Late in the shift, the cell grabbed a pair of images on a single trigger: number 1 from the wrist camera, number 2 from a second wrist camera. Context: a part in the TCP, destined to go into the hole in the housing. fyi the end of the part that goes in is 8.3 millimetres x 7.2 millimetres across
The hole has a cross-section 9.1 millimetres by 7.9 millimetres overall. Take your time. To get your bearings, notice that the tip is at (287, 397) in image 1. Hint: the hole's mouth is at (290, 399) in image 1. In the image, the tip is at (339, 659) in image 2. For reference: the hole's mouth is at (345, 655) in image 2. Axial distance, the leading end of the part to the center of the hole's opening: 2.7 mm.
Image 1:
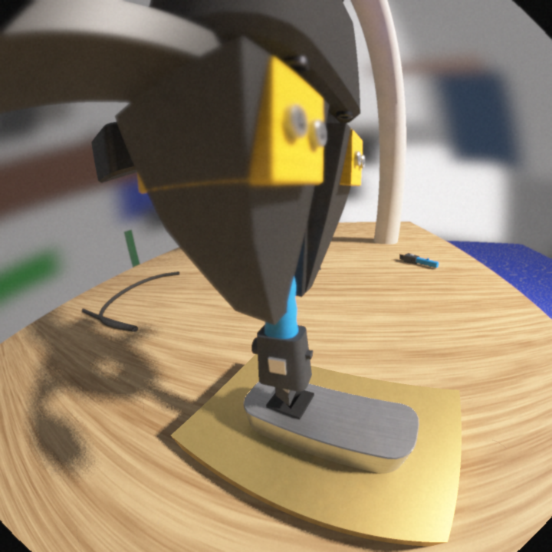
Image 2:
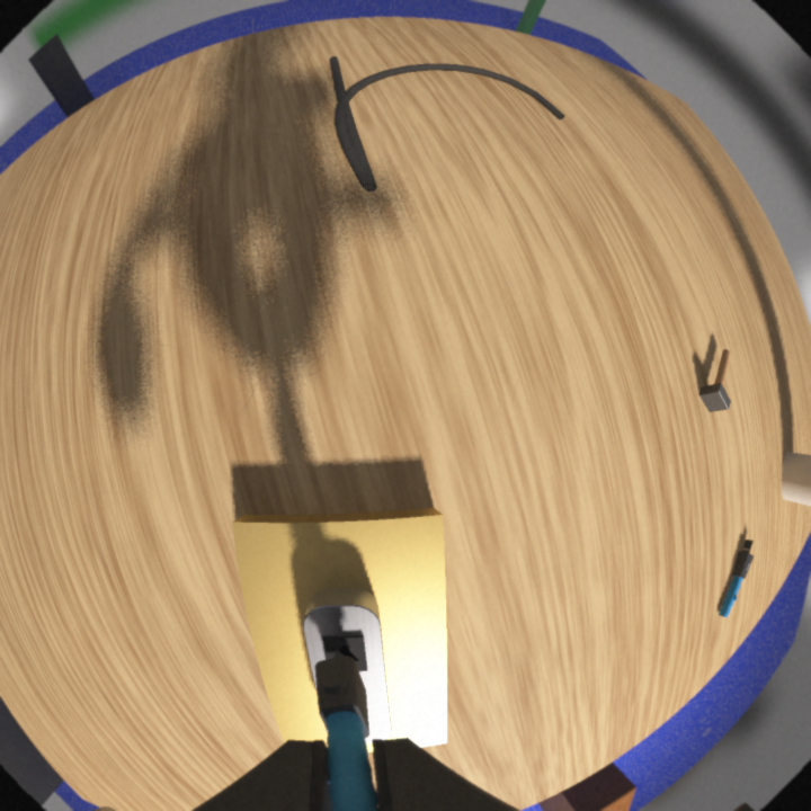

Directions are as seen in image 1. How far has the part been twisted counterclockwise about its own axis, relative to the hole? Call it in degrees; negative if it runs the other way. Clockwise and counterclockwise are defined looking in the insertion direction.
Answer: 9
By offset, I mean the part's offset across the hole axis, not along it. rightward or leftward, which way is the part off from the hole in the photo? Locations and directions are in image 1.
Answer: leftward
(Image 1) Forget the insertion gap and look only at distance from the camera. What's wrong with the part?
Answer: Too close to the camera.
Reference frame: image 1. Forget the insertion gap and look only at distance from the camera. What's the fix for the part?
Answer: Move it away from the camera.
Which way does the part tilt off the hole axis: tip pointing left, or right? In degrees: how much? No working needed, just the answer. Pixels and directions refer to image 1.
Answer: 2° left
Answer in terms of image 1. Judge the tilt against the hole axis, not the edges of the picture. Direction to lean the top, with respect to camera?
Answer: Toward the camera.
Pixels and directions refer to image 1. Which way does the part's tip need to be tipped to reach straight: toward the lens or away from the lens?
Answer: Away from the lens, by 4°.
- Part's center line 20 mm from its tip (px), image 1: (283, 358)
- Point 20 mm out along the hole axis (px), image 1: (285, 364)
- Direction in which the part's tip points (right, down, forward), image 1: [0.09, 0.95, 0.29]
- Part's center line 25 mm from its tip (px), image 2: (343, 709)
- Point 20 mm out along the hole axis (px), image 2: (343, 693)
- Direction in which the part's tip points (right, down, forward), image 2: [-0.20, 0.12, 0.97]
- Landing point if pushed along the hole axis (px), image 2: (340, 655)
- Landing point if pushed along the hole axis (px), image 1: (287, 401)
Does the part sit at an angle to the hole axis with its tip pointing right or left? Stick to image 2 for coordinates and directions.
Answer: Left
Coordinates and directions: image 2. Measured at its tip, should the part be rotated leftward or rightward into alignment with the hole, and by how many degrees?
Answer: Rightward, 4°
